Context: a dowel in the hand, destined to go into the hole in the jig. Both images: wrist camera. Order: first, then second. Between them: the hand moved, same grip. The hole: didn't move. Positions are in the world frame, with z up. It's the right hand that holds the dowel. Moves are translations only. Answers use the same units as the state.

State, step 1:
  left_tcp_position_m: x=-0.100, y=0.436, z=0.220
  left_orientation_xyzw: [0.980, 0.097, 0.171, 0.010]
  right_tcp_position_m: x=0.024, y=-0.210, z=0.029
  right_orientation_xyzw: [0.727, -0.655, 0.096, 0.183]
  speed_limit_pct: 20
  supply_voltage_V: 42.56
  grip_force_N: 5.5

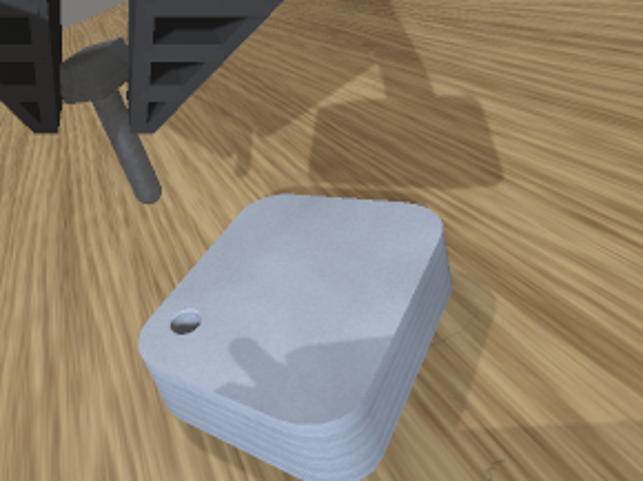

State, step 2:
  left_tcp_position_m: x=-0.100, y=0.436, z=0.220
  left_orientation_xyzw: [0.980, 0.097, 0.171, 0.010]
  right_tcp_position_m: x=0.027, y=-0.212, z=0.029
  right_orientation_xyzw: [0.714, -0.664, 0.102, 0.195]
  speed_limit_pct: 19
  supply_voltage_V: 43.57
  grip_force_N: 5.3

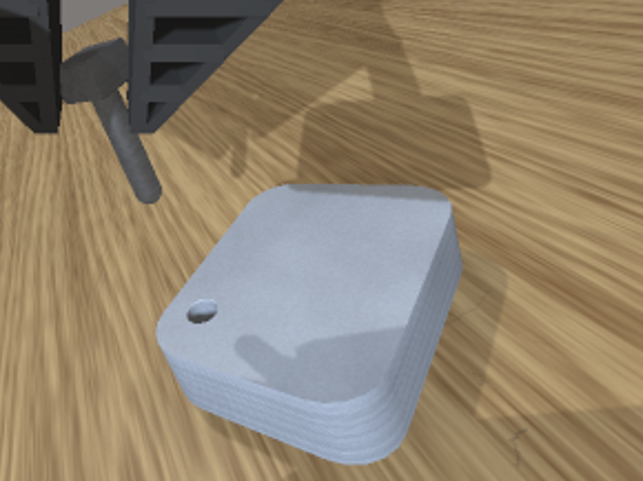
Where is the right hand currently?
x=0.027, y=-0.212, z=0.029

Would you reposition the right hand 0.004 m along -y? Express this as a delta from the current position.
x=0.000, y=-0.004, z=0.000

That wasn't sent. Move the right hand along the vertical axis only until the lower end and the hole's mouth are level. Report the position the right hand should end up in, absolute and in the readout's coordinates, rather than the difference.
x=0.027, y=-0.212, z=-0.003
